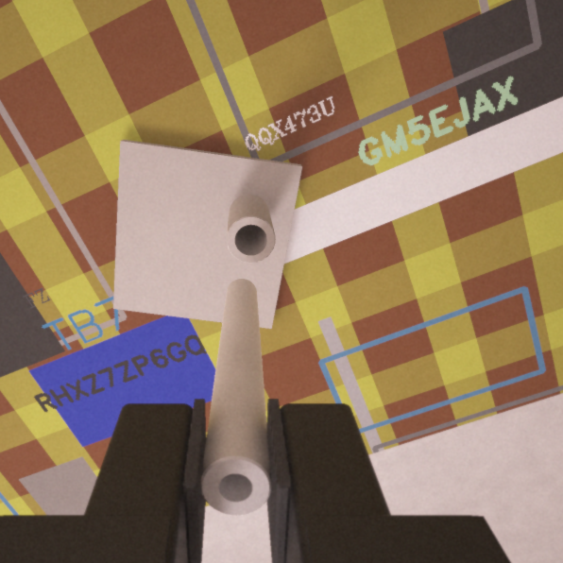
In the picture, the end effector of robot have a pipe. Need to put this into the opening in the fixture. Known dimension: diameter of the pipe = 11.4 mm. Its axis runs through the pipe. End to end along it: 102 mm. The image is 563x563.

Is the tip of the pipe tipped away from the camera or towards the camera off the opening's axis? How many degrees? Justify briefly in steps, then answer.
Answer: If it were straight, the pipe would be seen about 24° from end-on
It's seen about 18° from end-on
Its tail end leans 24 - 18 = 6° towards the camera, so its tip points away from the camera
Answer: 6 degrees away
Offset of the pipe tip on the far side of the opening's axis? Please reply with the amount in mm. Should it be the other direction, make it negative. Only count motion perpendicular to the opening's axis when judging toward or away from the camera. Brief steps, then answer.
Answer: Tip at (241, 293), opening at (250, 240)
Gap along the axis ≈ 12.1 mm
Pushed straight in, it lands at (241, 280)
Its miss has a component of 40.2 px away from the camera
Scale that way ≈ 2.4 px/mm
Offset = 40.2 / 2.4 = 16.8 mm
Answer: 16.8
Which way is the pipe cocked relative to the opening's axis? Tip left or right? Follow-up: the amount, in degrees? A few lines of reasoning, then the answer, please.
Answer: Tip at (241, 293)
50 mm back along its center line: (239, 349)
If it were straight, that would be at (242, 367)
The difference has a component of 1.7 px left
At about 3.68 px/mm, that's 1.7 / 3.68 = 0.5 mm
Its tail end leans asin(0.5 / 50) = 1° that way, so its tip points right
Answer: 1 degree right
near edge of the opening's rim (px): (250, 224)
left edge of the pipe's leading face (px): (226, 293)
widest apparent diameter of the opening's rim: 32 px
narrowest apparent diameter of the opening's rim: 31 px
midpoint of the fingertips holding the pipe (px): (236, 439)
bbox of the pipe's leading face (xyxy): [226, 278, 256, 307]
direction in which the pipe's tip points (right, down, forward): [0.03, -0.27, 0.96]
